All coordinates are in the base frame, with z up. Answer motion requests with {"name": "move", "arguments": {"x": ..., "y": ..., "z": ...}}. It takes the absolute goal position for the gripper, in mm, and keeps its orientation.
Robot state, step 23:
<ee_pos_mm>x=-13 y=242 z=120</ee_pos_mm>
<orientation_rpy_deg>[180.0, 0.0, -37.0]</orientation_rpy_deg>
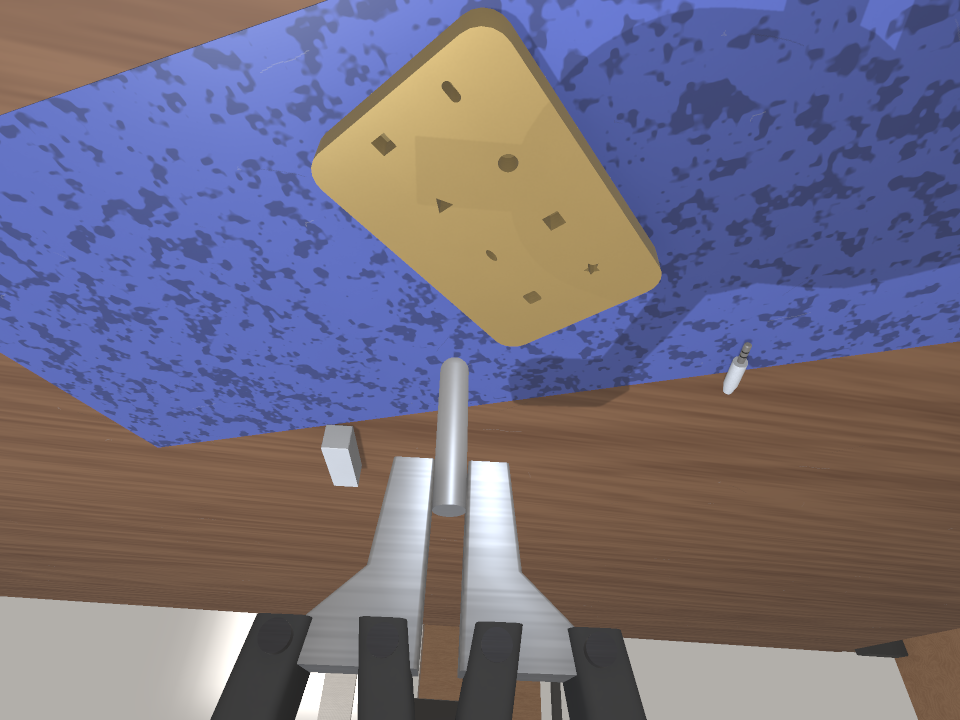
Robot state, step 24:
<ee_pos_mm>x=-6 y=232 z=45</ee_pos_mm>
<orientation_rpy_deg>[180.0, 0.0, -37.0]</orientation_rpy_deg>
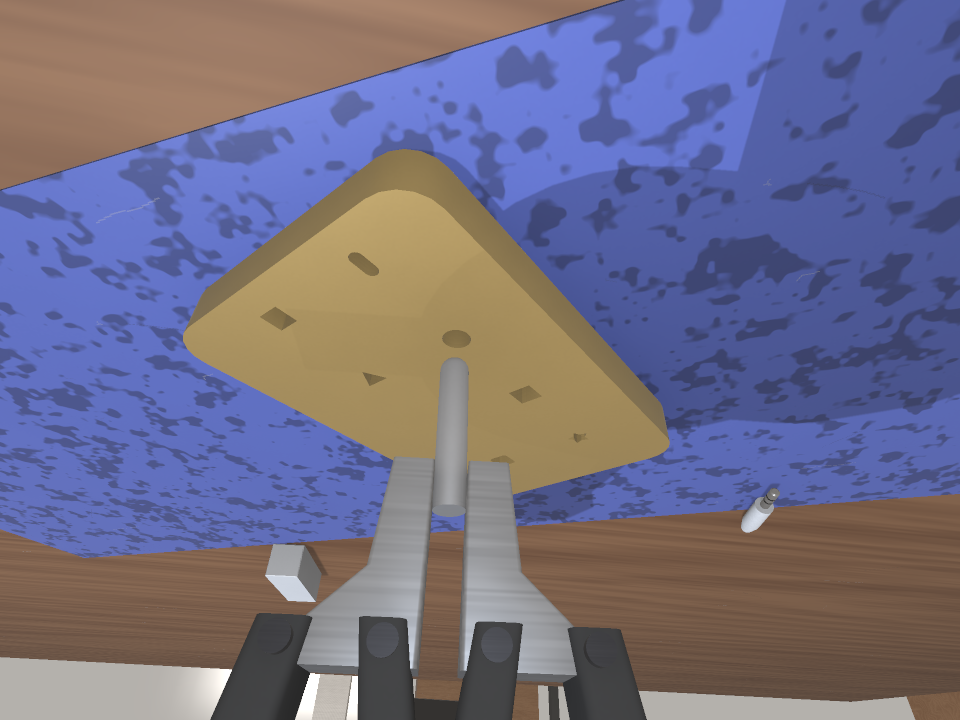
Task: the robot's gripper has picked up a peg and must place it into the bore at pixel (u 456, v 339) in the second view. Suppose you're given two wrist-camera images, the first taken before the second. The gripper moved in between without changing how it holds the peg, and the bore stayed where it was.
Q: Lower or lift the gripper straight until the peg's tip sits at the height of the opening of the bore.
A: {"name": "move", "arguments": {"x": -6, "y": 232, "z": 39}}
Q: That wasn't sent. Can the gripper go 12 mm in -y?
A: {"name": "move", "arguments": {"x": -6, "y": 220, "z": 45}}
